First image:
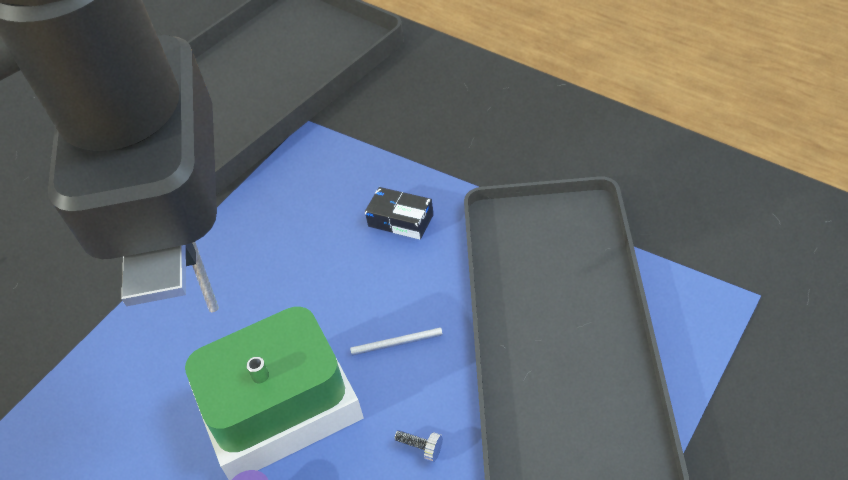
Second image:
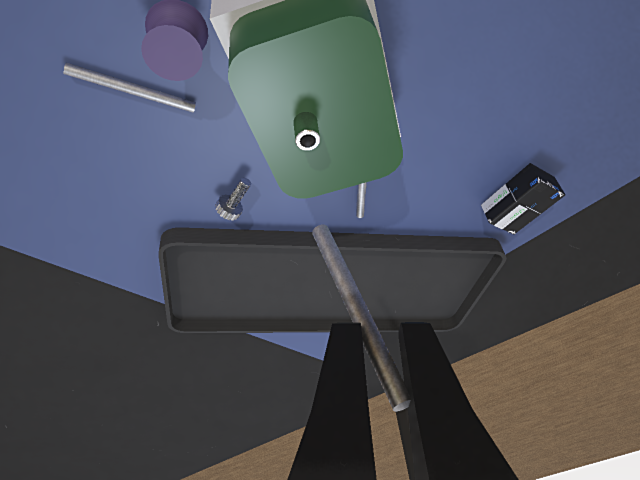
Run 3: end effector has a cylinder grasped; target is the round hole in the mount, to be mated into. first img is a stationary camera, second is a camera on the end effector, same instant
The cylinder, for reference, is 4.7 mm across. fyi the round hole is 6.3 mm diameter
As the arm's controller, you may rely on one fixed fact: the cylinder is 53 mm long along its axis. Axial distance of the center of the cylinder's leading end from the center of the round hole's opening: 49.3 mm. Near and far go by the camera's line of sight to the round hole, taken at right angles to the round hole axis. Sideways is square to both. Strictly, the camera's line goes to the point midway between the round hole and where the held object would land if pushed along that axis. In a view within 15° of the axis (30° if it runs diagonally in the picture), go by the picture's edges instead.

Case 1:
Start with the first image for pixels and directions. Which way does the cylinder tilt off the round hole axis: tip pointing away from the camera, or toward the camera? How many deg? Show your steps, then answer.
Tip at (213, 308)
20 mm back along its center line: (201, 274)
If it were straight, that would be at (201, 281)
The difference has a component of 7.5 px away from the camera
At about 1.67 px/mm, that's 7.5 / 1.67 = 4.5 mm
Its tail end leans asin(4.5 / 20) = 13° that way, so its tip points toward the camera
=> Toward, 13°
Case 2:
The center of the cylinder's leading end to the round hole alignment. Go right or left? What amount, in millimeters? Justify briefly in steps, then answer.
Tip at (213, 308), round hole at (255, 363)
Gap along the axis ≈ 49.3 mm
Pushed straight in, it lands at (241, 367)
Its miss has a component of 13.9 px left
Scale that way ≈ 2.07 px/mm
Offset = 13.9 / 2.07 = 6.7 mm
=> Right, 6.7 mm
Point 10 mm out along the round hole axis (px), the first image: (250, 352)
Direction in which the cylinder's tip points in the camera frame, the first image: [0.14, 0.80, 0.58]
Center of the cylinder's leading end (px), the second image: (320, 230)
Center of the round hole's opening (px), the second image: (307, 141)
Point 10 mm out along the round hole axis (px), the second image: (310, 159)
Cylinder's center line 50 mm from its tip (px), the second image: (397, 392)
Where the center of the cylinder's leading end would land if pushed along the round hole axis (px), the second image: (305, 125)
